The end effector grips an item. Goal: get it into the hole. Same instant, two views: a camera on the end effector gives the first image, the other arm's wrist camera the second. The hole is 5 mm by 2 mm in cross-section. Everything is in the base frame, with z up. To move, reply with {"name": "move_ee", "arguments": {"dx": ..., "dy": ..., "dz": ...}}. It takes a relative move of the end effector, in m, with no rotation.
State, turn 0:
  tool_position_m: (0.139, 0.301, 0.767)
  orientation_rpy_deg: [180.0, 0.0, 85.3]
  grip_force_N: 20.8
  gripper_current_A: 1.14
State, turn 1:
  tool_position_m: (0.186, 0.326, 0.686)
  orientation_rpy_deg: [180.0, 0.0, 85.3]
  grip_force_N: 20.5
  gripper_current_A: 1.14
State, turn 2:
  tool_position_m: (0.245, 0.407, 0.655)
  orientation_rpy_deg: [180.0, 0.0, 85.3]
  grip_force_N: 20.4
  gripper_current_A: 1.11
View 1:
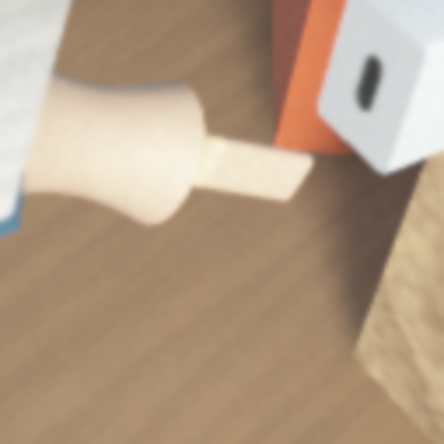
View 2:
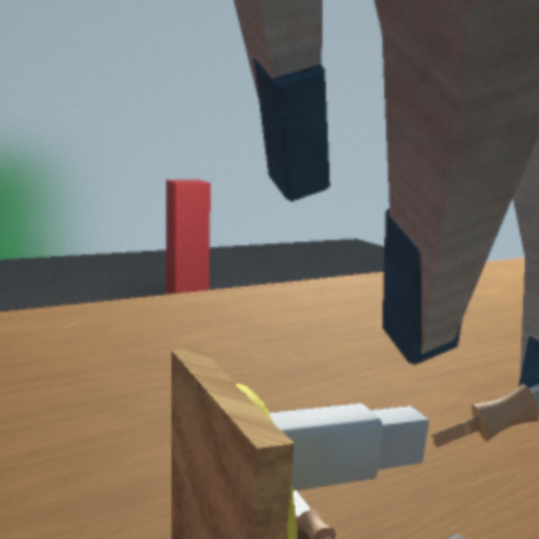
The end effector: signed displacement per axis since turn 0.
(0.106, 0.106, -0.112)

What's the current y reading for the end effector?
0.407

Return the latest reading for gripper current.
1.11 A
